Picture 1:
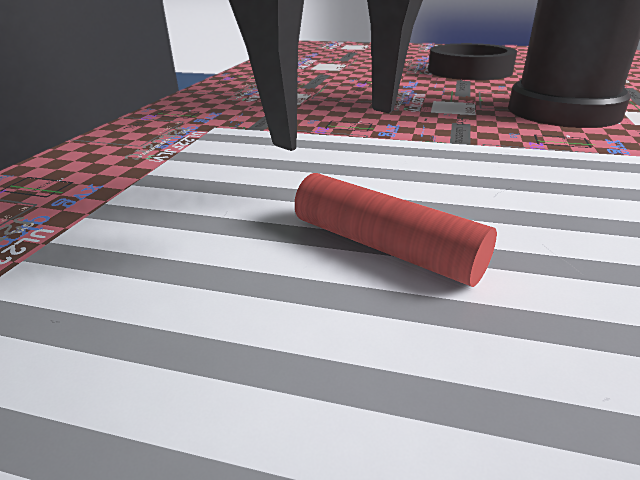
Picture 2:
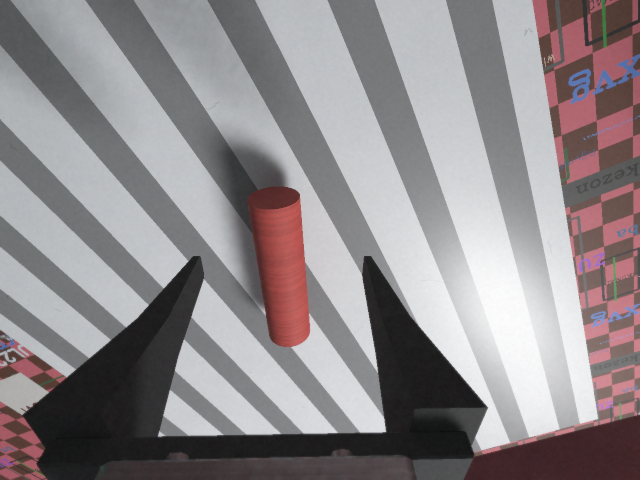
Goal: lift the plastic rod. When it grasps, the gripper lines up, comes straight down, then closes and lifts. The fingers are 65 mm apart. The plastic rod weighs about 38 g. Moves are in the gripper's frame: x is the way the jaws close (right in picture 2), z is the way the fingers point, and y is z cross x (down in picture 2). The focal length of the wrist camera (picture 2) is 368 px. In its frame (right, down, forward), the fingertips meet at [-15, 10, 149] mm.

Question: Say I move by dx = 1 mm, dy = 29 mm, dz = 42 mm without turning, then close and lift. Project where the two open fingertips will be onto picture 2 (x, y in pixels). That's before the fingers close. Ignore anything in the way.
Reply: [231, 263] and [351, 263]

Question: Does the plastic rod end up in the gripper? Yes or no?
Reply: Yes
